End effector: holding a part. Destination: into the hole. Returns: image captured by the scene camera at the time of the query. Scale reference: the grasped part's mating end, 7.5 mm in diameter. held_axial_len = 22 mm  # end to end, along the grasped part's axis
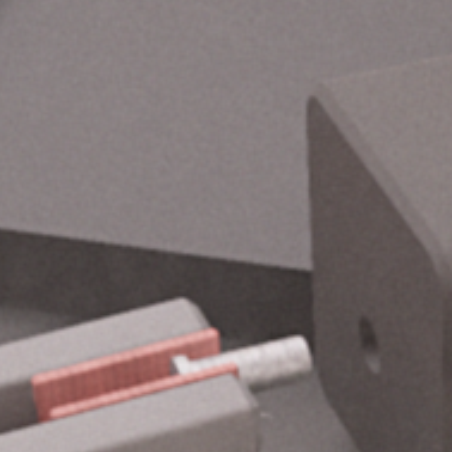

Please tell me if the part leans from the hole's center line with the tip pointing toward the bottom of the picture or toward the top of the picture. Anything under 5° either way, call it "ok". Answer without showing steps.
ok
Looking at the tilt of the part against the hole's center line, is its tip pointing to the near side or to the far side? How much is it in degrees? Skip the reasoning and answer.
0°
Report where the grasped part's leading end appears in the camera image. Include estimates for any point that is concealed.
(303, 358)
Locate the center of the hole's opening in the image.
(369, 344)
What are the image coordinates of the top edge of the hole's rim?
(362, 315)
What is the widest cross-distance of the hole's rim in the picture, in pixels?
59
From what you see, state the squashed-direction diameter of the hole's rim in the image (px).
17
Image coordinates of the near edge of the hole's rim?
(377, 342)
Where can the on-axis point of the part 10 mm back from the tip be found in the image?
(247, 372)
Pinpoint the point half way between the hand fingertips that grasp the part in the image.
(229, 373)
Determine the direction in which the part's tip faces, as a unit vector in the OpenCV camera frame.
[0.91, -0.25, 0.33]
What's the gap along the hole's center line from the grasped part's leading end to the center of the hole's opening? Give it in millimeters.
11.5 mm
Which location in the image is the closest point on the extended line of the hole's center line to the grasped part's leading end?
(304, 359)
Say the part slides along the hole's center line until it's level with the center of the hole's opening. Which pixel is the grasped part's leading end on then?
(368, 343)
